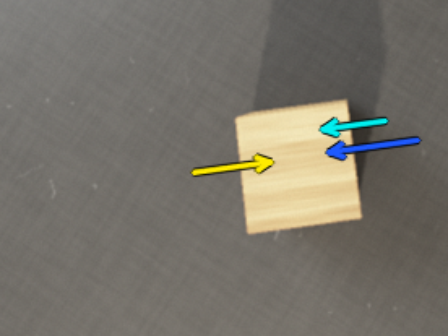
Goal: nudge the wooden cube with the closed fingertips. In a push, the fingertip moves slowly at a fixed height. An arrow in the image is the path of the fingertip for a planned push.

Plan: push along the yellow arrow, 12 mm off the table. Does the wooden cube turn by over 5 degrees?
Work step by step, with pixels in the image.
The push goes from [194, 172] to [270, 162].
In the image, it goes mostly right.
The center of mass is at [301, 160].
The push's line passes through the center of mass.
Pushing right, through the center of mass, slides it with almost no turn.
Answer: No.
